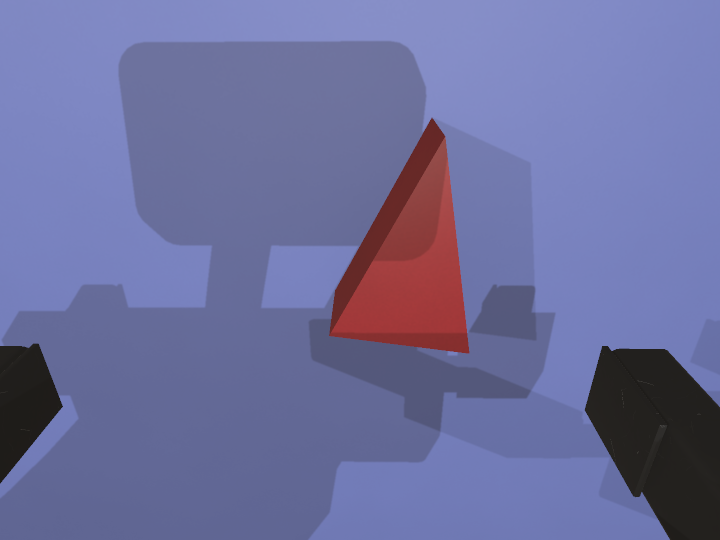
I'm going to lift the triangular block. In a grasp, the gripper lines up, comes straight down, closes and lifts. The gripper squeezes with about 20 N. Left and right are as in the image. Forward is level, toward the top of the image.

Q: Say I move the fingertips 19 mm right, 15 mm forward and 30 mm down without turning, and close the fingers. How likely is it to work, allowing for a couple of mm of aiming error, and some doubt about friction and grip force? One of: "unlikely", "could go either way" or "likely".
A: could go either way
